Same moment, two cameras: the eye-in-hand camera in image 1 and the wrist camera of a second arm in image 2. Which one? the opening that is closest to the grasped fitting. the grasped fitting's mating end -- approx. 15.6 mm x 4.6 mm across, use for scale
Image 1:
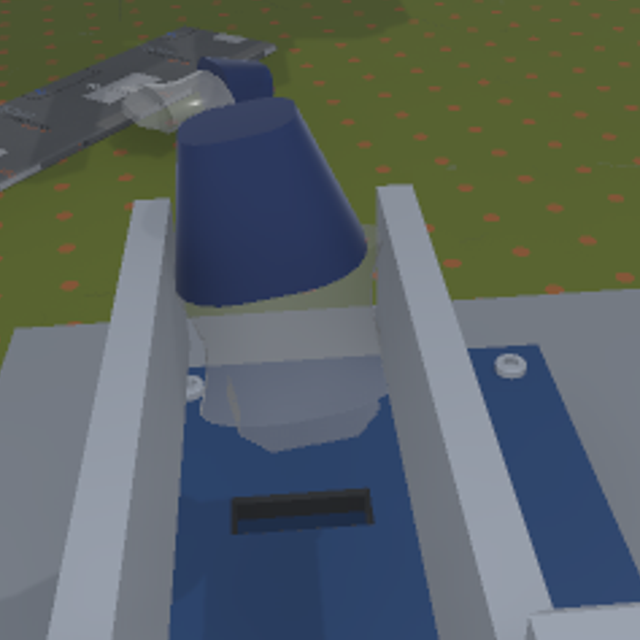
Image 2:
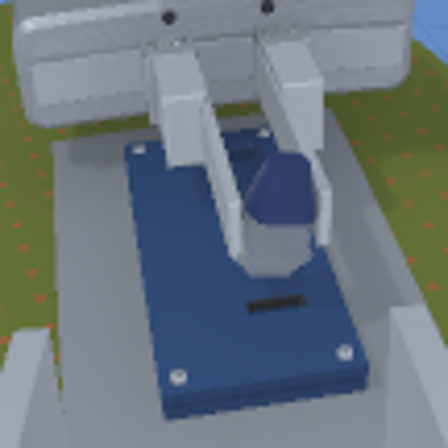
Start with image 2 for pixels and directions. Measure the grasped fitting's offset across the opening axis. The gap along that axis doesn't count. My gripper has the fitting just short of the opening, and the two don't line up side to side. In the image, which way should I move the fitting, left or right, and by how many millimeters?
Right, 2 mm
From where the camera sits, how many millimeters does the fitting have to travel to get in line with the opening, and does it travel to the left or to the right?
2 mm, to the right
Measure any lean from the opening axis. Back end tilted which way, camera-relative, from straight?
Toward the camera.
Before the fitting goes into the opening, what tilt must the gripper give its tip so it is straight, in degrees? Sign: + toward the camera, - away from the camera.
+2°
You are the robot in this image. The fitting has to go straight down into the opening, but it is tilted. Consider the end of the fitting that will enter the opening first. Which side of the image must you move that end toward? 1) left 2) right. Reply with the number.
2
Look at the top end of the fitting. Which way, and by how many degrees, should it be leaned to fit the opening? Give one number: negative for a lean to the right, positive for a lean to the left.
+9°
